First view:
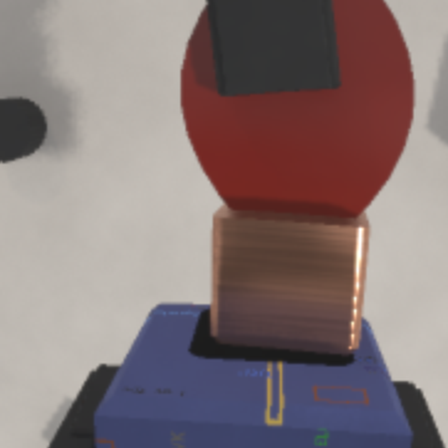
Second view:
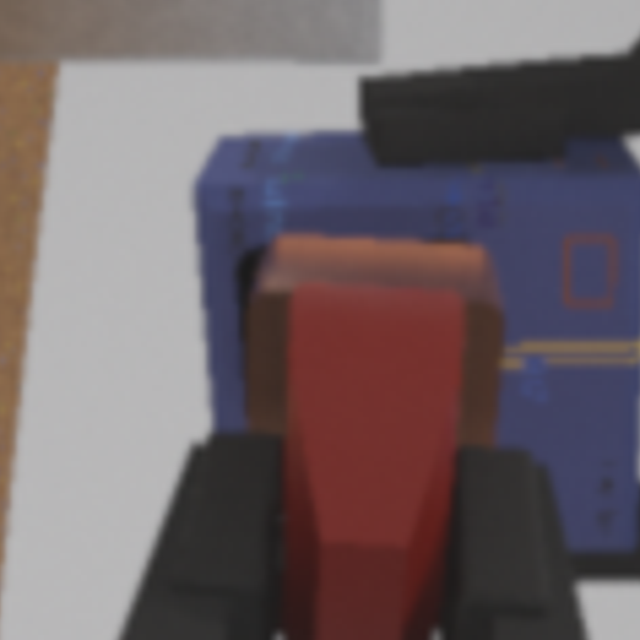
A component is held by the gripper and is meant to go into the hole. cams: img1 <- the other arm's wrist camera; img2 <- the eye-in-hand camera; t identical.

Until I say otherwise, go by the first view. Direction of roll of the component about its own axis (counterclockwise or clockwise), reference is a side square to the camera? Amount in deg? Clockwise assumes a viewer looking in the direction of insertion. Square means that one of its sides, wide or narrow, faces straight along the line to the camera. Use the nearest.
2 deg clockwise
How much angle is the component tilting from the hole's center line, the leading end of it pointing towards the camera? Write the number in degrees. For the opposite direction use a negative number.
0
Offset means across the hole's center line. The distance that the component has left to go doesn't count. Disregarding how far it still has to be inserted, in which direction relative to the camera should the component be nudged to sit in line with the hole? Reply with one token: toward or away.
away
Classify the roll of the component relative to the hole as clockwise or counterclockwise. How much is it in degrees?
5 deg clockwise
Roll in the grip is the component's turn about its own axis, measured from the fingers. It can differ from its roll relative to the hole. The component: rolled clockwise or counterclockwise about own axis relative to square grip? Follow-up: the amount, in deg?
0 deg
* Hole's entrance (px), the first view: [272, 333]
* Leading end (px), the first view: [287, 326]
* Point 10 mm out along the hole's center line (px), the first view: [274, 280]
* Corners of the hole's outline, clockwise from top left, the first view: [202, 307], [341, 315], [357, 367], [185, 357]
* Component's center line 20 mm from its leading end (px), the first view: [293, 215]
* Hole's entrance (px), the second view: [365, 361]
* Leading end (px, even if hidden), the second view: [375, 344]
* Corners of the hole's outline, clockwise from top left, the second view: [232, 245], [489, 239], [489, 474], [249, 476]
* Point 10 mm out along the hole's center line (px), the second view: [363, 393]
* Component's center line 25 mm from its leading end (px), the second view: [371, 431]
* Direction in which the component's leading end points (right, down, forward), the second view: [0.15, -0.49, 0.86]
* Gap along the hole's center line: 2 mm
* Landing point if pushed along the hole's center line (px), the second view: [376, 338]
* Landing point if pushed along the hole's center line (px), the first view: [287, 336]
